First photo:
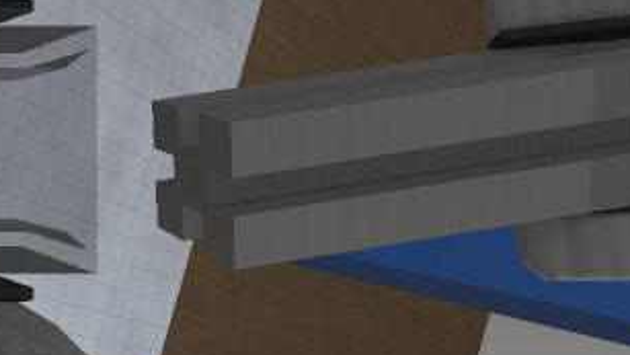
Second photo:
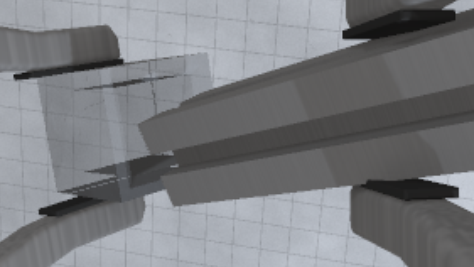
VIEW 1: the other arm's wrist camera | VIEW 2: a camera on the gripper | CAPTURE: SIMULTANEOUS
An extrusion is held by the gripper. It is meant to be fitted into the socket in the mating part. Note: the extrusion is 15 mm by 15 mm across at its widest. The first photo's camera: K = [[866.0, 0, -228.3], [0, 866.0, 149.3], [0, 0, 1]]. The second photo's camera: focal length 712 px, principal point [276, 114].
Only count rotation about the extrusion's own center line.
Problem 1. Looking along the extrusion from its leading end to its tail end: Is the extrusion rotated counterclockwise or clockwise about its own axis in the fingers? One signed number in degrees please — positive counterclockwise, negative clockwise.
-21
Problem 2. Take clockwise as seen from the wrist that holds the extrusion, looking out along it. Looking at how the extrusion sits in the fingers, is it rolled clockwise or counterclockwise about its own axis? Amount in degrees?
Counterclockwise, 21 deg
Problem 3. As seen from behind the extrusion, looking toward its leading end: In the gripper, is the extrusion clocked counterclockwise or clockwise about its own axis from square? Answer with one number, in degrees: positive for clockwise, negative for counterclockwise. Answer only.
-21
